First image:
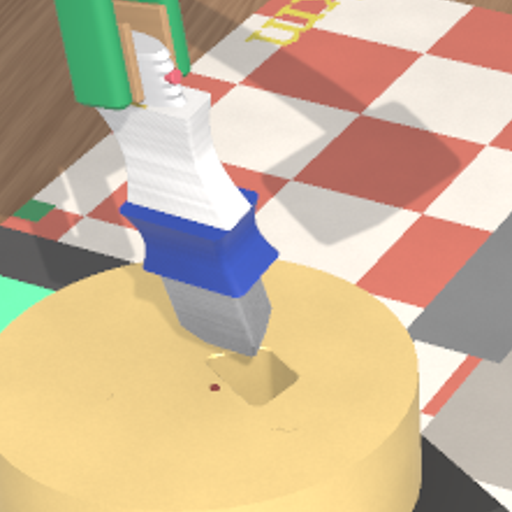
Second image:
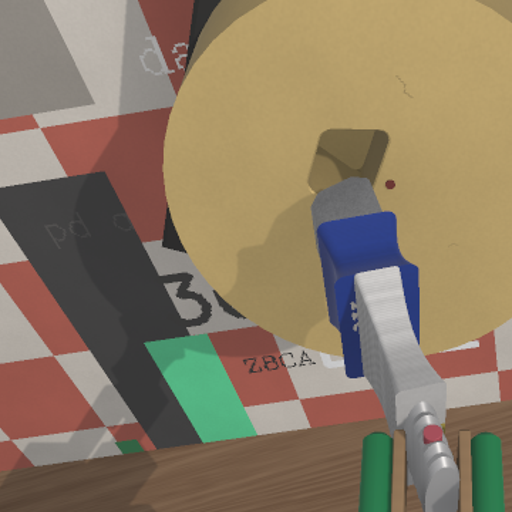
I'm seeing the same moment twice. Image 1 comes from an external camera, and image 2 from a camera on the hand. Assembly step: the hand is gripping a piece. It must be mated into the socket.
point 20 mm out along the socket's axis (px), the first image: (248, 286)
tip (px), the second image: (337, 208)
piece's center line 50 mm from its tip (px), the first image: (162, 135)
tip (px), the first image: (239, 336)
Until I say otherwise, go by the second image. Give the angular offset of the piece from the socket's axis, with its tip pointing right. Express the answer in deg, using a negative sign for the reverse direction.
-14
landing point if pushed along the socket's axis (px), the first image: (241, 359)
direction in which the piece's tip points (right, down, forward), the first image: [0.18, 0.62, 0.76]
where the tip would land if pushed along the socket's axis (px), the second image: (338, 193)
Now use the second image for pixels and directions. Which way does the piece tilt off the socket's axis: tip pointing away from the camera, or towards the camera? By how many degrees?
towards, 3 deg
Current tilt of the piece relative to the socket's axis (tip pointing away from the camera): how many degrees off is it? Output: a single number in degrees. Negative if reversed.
-3
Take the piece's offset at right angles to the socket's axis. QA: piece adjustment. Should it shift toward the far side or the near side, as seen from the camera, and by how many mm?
Near side, 5 mm
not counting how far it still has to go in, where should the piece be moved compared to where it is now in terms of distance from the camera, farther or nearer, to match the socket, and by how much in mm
nearer, 5 mm
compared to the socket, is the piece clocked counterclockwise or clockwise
counterclockwise
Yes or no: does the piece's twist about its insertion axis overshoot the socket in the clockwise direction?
No
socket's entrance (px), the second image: (345, 169)
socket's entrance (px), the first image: (256, 372)
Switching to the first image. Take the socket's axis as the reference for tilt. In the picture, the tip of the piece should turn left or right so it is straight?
left
